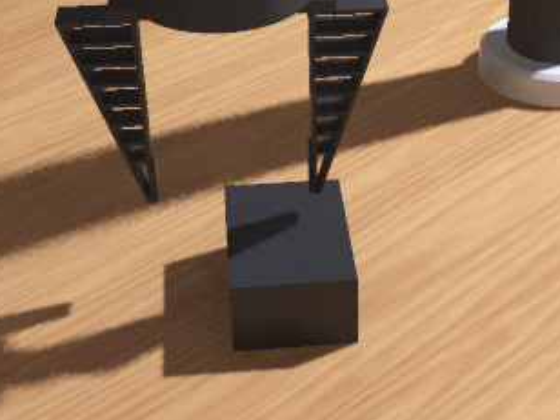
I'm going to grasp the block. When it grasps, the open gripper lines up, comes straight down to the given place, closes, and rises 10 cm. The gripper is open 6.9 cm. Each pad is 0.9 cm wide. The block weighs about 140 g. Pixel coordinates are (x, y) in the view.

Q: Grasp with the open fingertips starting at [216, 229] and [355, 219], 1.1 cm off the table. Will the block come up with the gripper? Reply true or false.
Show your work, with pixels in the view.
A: Way in: clear.
The fingers overlap it by 2.5 cm from their tips.
Width at the pads: 5.5 cm
Once gripped, the pads press on it head-on.
Weight: about 140 g
Center of mass: [288, 261], 3.9 cm horizontally from the middle of where it's gripped
The pads can hold that.
Answer: true
